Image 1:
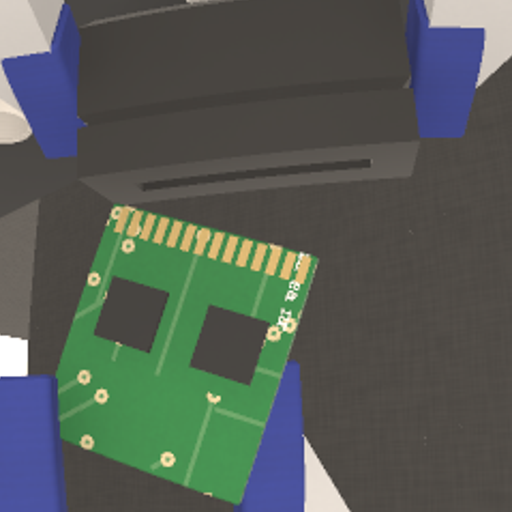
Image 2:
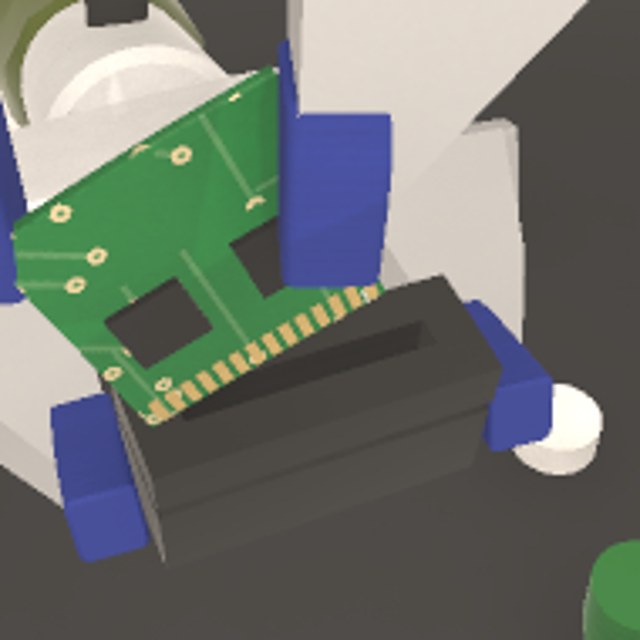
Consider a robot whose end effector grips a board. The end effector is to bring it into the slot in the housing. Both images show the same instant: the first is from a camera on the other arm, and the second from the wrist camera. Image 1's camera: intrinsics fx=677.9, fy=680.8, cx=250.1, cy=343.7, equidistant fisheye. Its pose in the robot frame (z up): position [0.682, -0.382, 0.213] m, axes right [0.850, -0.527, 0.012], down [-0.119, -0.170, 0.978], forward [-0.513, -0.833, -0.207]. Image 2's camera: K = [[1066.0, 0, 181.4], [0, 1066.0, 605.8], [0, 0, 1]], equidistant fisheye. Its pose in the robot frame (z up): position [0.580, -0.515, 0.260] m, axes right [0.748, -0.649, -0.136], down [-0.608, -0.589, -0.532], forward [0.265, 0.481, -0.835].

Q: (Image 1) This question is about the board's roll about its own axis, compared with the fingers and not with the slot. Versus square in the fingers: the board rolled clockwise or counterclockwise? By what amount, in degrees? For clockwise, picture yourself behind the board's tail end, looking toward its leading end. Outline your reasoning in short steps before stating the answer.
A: Across its leading end, its midline runs from (116, 204) to (318, 258)
Square in the fingers, that would run from (109, 193) to (314, 265)
So it's rolled about 20° counterclockwise
Answer: counterclockwise, 20°

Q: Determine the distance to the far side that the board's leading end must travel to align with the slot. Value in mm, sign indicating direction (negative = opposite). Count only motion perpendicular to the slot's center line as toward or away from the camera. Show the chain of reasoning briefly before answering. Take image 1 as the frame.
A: Image 1: leading end at (213, 229), slot at (251, 174)
Image 2: leading end at (265, 355), slot at (308, 368)
Let g be the gap along the axis, d the offset away from image 1's camera, and s the offset to the right in image 1
s ≈ -5.6 mm
In image 1 it looks 7.0 mm out along the axis: 0.96 g + 0.29 d + 0.01 s = 7.0
In image 2 it looks 1.0 mm out along the axis: 0.6 g - 0.77 d + 0.23 s = 1.0
Solving: g = 6.7 mm, d = 2.2 mm
Answer: -2.2

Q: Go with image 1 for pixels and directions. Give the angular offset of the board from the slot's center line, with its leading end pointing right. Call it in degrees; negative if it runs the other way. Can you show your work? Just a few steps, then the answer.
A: Leading end at (213, 229)
30 mm back along its center line: (142, 444)
If it were straight, that would be at (226, 455)
The difference has a component of 83.1 px left
At about 7.58 px/mm, that's 83.1 / 7.58 = 11.0 mm
Its tail end leans asin(11.0 / 30) = 22° that way, so its leading end points right
Answer: 22

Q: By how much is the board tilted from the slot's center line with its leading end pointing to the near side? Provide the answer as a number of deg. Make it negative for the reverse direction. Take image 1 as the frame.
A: -1
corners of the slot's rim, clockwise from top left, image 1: (133, 184), (371, 158), (370, 167), (142, 191)
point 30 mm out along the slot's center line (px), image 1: (266, 403)
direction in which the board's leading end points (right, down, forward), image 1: [0.31, -0.95, 0.07]
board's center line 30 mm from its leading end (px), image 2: (140, 179)
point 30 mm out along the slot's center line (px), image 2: (320, 177)
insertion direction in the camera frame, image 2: [0.06, 0.41, 0.91]
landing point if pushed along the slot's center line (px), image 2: (265, 391)
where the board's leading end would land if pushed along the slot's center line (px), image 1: (210, 181)
